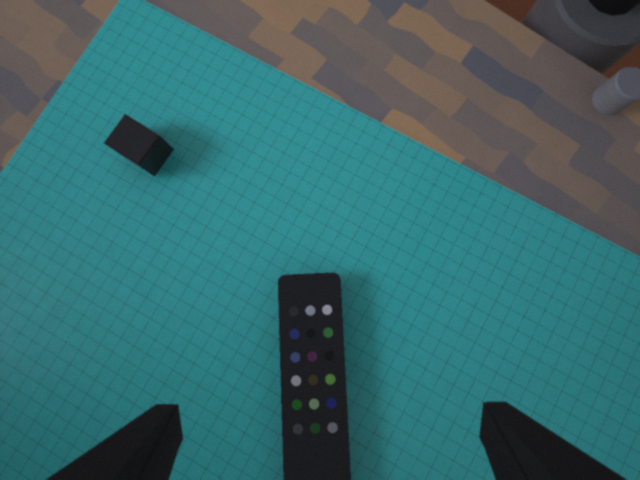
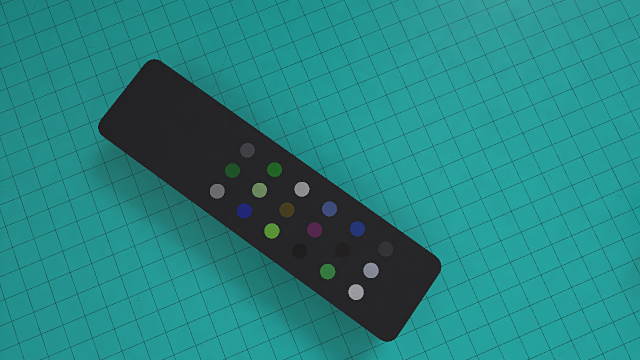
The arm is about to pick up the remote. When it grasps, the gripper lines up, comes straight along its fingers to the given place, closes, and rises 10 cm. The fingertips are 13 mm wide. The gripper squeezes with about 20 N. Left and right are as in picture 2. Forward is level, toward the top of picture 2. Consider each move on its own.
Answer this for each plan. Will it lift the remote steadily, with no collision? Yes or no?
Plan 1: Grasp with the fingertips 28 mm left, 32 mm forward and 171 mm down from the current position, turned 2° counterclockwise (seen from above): Yes
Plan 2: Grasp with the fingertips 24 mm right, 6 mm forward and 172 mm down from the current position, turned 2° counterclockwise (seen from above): Yes
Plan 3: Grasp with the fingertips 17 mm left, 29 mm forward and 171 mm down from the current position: Yes
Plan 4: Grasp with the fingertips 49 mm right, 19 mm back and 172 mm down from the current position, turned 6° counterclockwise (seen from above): Yes
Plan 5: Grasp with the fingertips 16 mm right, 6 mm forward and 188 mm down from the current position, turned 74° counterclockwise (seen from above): No
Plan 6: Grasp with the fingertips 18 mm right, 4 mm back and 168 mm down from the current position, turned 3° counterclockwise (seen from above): Yes
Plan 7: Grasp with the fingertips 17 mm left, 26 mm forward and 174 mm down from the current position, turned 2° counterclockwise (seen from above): Yes
